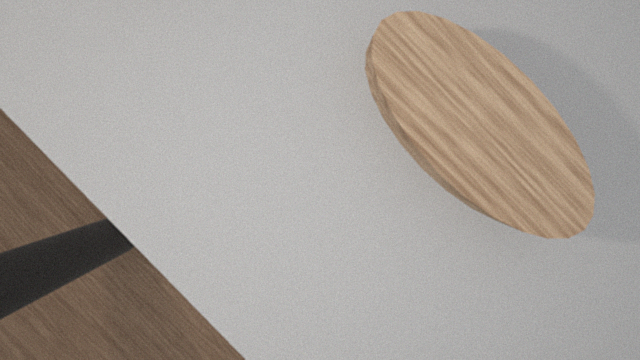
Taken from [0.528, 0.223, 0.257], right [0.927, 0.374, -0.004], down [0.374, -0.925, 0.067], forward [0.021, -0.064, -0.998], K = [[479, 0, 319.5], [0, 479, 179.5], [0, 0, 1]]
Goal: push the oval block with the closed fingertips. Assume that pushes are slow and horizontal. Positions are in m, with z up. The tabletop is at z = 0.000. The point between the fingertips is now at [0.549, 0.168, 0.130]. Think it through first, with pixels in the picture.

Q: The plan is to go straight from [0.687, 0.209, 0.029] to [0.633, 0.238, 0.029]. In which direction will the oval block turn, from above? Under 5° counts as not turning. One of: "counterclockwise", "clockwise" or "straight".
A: Center of mass: [472, 128]
Path: [617, 299] to [539, 202]
Looking along the push, its line passes 0.001 m left of the center of mass.
That leaves almost no lever to turn it.
Answer: straight
